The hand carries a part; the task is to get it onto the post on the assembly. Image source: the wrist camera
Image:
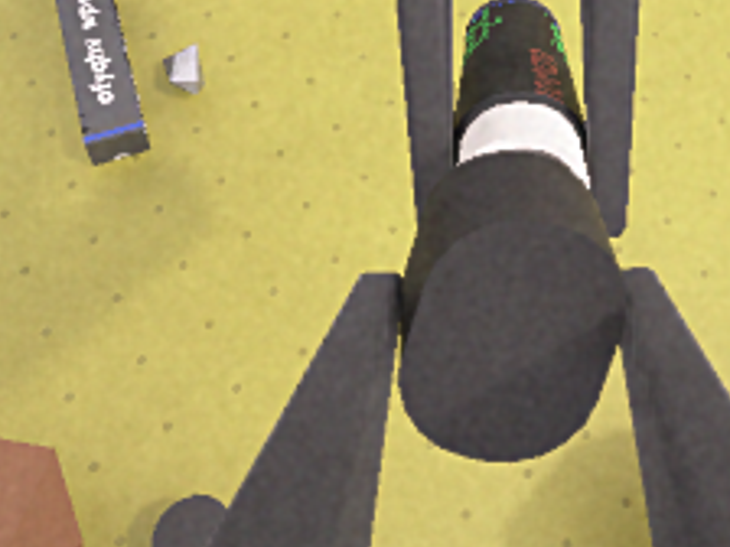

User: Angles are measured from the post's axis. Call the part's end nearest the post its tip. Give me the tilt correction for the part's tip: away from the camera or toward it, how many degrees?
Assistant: Away from the camera, 5°

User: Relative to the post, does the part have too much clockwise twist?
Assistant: Yes.

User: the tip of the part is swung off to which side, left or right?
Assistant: left

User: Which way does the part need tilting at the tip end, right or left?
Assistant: Right

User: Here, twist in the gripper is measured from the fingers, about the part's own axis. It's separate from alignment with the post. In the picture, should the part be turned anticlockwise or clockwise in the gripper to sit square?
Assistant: anticlockwise

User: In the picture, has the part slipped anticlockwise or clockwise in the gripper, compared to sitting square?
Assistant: clockwise

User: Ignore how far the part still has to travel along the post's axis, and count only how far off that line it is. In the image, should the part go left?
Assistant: No

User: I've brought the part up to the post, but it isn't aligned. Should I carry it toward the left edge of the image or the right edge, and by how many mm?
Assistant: The right edge, 2.9 mm
